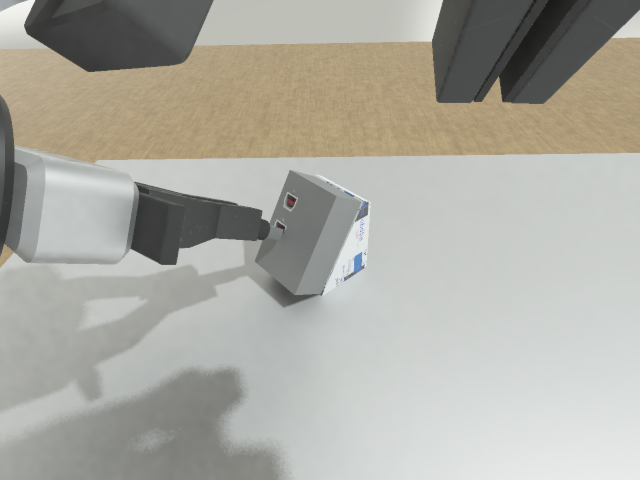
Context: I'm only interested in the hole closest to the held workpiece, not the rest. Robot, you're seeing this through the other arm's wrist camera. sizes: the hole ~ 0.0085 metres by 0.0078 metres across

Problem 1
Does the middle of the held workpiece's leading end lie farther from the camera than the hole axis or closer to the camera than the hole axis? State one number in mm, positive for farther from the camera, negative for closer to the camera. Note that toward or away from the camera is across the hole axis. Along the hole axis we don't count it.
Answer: -1.2

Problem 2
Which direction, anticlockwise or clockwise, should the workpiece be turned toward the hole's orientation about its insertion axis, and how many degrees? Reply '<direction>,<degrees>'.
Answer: clockwise,14

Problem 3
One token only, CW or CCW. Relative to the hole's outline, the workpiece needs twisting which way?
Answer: CW

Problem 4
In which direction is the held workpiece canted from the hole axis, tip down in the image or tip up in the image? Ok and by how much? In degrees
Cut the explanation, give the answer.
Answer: 7° down

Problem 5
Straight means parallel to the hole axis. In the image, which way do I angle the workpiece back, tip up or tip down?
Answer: Tip up

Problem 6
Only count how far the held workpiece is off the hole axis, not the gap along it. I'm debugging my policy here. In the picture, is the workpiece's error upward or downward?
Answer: Downward

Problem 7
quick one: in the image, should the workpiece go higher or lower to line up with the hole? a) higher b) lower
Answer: a
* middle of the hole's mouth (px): (279,229)
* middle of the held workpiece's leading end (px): (277,234)
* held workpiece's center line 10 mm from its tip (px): (266,230)
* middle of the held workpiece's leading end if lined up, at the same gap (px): (276,229)
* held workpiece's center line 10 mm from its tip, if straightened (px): (265,232)
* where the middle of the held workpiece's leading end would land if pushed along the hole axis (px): (279,234)
